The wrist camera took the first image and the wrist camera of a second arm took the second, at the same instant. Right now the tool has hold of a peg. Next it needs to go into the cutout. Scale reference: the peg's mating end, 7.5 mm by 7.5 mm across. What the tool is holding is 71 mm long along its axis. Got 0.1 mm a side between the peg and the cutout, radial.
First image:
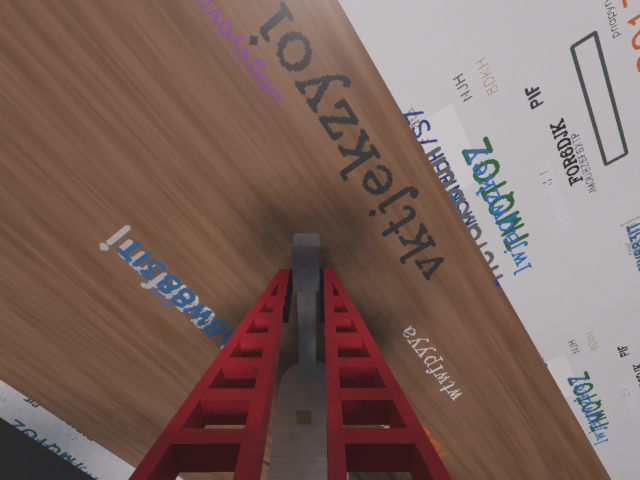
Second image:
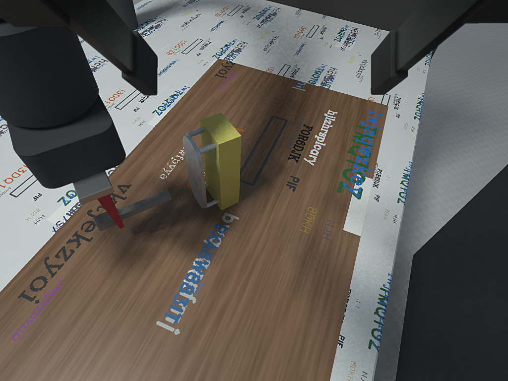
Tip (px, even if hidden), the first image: x=307, y=370
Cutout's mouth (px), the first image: x=303, y=417
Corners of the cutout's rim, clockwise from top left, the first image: x=296, y=410, x=311, y=410, x=311, y=424, x=295, y=424
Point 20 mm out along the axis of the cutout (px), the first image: x=303, y=388
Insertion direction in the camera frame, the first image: [0.00, 0.91, 0.41]
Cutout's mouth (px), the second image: x=196, y=183
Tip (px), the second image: x=169, y=194
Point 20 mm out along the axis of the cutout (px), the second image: x=177, y=191
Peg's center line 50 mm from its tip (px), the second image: x=119, y=215
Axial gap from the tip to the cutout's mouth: 28.1 mm
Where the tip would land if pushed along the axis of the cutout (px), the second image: x=195, y=183
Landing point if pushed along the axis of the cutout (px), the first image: x=308, y=411

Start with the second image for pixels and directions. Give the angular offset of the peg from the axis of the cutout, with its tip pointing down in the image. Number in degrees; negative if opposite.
1

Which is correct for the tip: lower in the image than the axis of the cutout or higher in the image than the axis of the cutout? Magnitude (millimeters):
Lower, 0.1 mm

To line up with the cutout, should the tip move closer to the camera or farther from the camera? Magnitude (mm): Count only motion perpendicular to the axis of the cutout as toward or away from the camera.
Closer, 4.0 mm

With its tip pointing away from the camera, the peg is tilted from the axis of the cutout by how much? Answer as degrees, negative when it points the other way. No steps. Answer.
1

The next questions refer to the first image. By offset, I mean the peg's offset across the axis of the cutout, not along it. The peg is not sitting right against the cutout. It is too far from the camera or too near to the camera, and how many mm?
Too far from the camera, by 3.1 mm.

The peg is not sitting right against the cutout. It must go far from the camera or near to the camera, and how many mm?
Near to the camera, by 3.1 mm.
